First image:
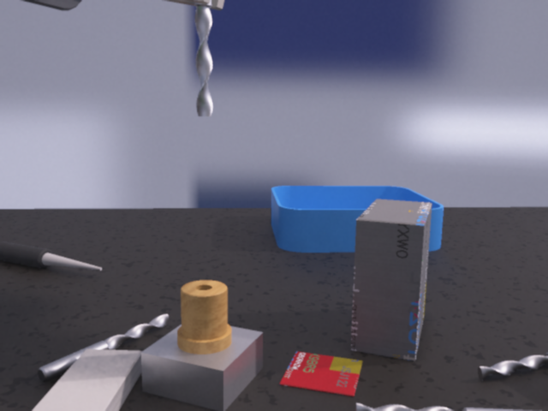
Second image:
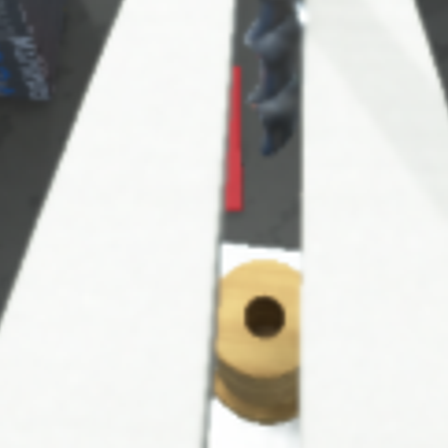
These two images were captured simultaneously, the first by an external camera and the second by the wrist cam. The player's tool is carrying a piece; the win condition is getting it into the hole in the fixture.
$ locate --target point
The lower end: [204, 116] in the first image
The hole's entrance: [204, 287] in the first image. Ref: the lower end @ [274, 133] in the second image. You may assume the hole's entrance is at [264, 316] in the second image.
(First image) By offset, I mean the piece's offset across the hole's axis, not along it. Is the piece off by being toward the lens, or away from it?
Toward the lens, 3.0 mm.

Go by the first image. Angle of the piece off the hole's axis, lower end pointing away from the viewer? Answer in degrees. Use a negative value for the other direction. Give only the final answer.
0
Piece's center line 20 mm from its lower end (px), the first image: [203, 65]
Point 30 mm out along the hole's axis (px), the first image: [203, 221]
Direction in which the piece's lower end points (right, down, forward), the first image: [-0.01, 0.98, 0.19]
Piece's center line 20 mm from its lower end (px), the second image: [273, 65]
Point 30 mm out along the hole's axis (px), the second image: [262, 261]
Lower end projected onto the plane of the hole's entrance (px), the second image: [277, 303]
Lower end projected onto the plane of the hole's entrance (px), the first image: [206, 289]

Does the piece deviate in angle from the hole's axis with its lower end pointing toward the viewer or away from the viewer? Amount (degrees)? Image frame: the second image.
0°
